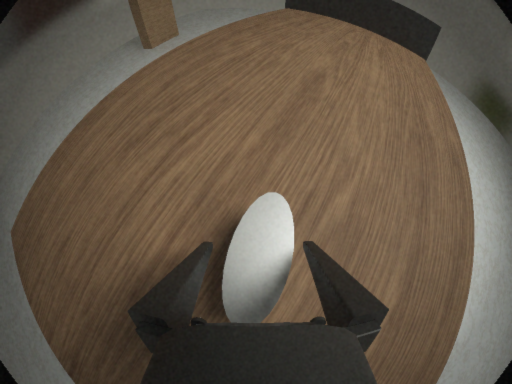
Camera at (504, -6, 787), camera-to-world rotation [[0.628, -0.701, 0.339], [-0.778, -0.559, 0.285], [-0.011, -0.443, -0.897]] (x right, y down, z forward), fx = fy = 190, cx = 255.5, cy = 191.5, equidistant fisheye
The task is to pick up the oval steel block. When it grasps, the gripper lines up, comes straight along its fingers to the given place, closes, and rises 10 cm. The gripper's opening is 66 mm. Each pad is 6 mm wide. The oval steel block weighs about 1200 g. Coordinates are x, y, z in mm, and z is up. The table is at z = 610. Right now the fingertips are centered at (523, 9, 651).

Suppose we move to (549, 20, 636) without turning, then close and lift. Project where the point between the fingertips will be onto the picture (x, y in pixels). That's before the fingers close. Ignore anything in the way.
(267, 216)

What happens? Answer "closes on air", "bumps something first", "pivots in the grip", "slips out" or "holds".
slips out
